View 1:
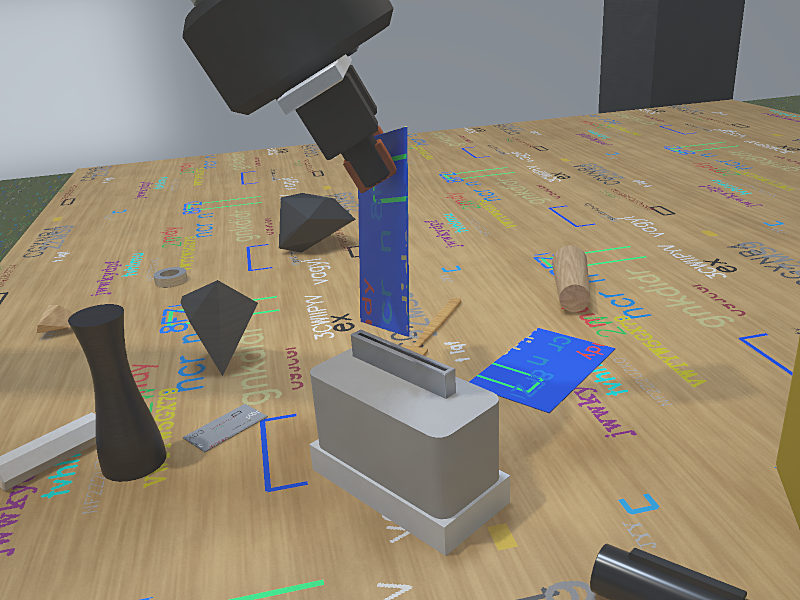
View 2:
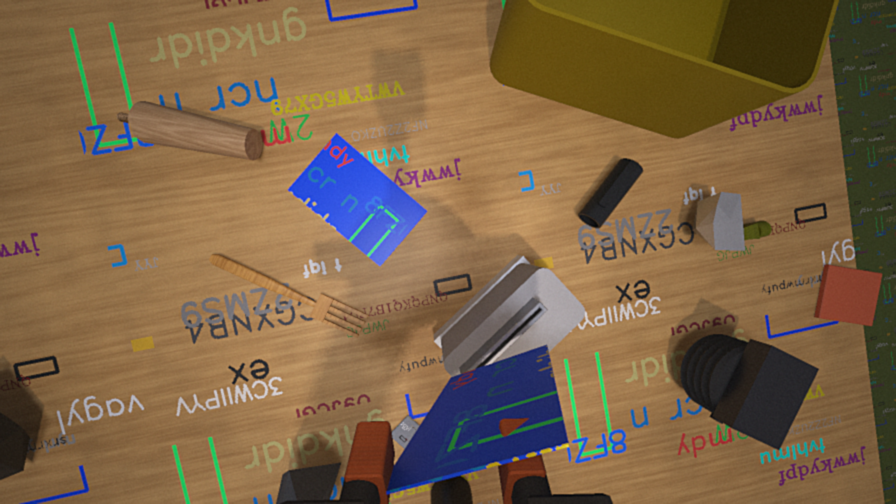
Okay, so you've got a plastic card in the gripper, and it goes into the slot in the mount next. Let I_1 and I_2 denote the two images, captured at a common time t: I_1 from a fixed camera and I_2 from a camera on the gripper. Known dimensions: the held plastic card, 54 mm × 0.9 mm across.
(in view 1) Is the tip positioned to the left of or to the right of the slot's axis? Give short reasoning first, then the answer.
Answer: Tip at (383,328), slot at (399,350)
Gap along the axis ≈ 8.2 mm
Pushed straight in, it lands at (384,345)
Its miss has a component of 15.2 px to the left
Scale that way ≈ 2.22 px/mm
Offset = 15.2 / 2.22 = 6.8 mm
So: left
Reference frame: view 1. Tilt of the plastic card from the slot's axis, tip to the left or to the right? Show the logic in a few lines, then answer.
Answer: Tip at (383,328)
50 mm back along its center line: (381,217)
If it were straight, that would be at (374,222)
The difference has a component of 7.1 px to the right
At about 2.31 px/mm, that's 7.1 / 2.31 = 3.1 mm
Its rear end leans asin(3.1 / 50) = 4° that way, so its tip points to the left
So: left
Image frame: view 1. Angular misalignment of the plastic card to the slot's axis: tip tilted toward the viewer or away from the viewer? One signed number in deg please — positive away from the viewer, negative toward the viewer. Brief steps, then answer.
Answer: If it were straight, the plastic card would be seen about 64° from end-on
It's seen about 82° from end-on
Its rear end leans 82 - 64 = 18° away from the viewer, so its tip points toward the viewer
So: -18
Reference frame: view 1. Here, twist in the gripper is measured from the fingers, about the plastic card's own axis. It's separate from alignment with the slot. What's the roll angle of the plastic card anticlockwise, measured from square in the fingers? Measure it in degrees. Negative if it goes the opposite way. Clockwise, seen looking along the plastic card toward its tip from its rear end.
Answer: 22
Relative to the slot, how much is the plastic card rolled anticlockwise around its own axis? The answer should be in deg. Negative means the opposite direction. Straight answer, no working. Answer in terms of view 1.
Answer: -20
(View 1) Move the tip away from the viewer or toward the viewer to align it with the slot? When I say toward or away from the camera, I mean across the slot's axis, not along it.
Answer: toward
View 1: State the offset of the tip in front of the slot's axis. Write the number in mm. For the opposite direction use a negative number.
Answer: -6.1
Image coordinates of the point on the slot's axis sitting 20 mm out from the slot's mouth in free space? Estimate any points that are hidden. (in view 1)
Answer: (397,309)
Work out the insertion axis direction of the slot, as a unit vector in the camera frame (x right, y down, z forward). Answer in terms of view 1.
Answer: [0.06, 0.91, 0.41]
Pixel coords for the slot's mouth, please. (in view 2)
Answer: (504,343)
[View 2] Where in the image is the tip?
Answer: (497,362)
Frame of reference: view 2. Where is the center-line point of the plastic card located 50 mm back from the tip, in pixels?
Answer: (484,406)
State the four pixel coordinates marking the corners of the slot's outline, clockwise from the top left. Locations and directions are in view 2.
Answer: (467,376), (539,307), (541,310), (470,379)
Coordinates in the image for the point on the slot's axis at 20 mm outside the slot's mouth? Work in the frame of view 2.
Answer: (515,357)
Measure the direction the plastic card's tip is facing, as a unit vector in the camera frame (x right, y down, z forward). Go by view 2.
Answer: [0.25, 0.02, 0.97]
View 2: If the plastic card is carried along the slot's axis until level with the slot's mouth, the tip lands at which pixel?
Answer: (494,356)
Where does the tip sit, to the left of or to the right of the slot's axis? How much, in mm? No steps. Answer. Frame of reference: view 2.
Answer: left, 6.0 mm
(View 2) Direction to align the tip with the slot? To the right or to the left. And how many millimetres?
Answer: right, 6.0 mm
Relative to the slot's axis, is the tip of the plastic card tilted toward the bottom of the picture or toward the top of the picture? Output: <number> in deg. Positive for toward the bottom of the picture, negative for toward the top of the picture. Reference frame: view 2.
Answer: 3
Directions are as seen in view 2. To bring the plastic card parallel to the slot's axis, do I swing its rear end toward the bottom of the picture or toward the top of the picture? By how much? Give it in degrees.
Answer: down, 3 degrees
